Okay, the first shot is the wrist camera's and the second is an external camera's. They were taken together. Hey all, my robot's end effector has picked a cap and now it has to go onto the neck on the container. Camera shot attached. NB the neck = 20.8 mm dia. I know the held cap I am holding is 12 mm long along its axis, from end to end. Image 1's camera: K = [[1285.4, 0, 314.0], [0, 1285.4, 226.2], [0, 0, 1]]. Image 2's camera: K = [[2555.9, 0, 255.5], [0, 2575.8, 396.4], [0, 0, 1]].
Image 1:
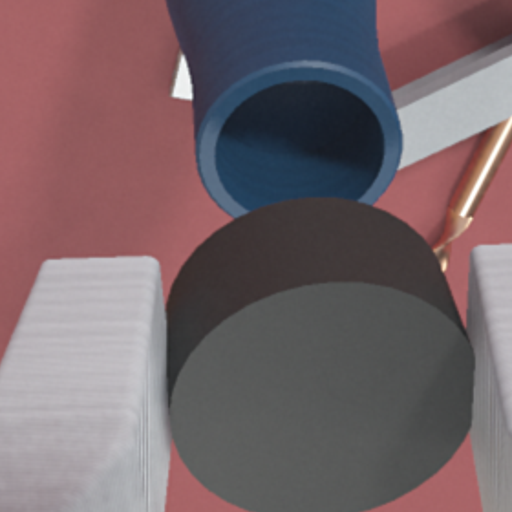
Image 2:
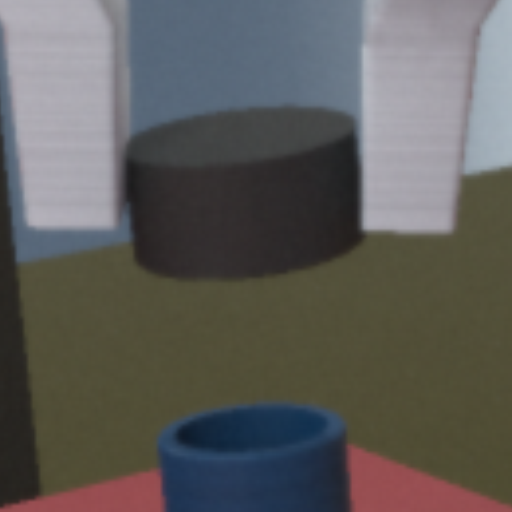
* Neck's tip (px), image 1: [300, 154]
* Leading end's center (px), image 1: [307, 316]
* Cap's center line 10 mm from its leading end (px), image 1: [322, 389]
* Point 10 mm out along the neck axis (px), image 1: [310, 214]
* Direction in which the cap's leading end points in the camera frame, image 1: [-0.13, -0.55, 0.82]
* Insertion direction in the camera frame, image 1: [-0.11, -0.60, 0.79]
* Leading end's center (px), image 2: [251, 246]
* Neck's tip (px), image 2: [251, 428]
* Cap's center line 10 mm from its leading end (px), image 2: [240, 156]
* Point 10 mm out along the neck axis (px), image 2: [243, 339]
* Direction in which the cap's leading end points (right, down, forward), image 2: [0.11, 0.94, 0.32]
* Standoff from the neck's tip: 19 mm
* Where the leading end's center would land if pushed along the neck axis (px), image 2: [265, 416]
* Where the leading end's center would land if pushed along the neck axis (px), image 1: [288, 190]
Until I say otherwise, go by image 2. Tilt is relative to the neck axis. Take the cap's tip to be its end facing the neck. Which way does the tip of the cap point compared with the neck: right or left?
Right
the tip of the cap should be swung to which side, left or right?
left
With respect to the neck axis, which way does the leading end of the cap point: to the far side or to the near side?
Far side
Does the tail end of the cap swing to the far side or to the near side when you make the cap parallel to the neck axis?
Far side
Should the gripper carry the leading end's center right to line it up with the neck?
No
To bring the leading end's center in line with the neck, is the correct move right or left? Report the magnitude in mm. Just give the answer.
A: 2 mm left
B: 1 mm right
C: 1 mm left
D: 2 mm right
A
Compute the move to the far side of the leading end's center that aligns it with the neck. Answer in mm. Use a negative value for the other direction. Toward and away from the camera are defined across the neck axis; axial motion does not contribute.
-4
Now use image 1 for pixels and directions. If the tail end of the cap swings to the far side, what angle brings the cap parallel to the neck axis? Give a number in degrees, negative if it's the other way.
3.3
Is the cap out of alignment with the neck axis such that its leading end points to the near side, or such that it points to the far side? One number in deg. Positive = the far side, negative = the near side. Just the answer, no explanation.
3.3
